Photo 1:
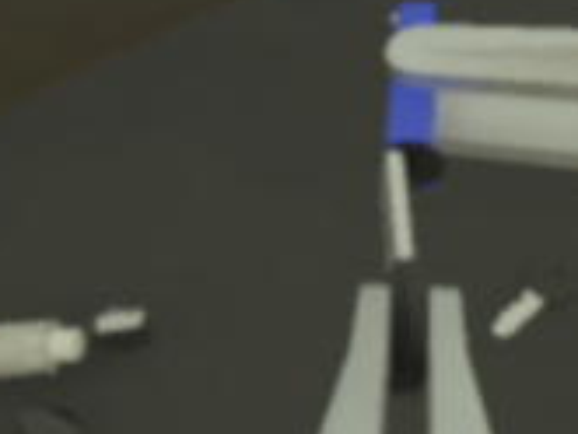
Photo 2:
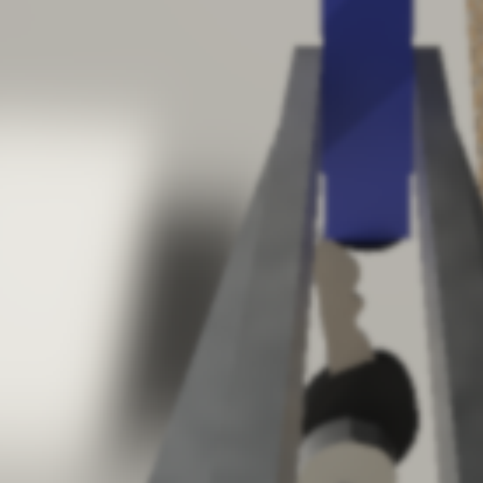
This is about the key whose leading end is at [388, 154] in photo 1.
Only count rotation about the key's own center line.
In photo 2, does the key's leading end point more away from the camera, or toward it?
Toward
